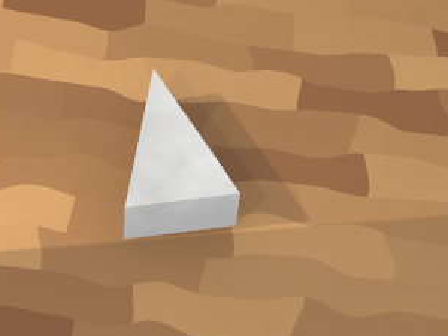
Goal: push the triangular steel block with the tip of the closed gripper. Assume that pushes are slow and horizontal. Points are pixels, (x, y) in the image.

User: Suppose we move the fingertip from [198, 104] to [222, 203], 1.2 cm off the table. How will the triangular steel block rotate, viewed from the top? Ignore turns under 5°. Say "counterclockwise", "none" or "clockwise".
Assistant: clockwise
